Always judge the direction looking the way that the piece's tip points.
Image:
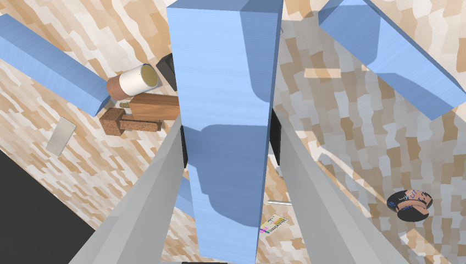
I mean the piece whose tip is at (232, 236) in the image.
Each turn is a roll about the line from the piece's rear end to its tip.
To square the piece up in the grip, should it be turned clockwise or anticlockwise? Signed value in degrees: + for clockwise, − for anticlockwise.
-13

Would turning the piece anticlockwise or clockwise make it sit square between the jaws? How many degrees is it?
13° anticlockwise
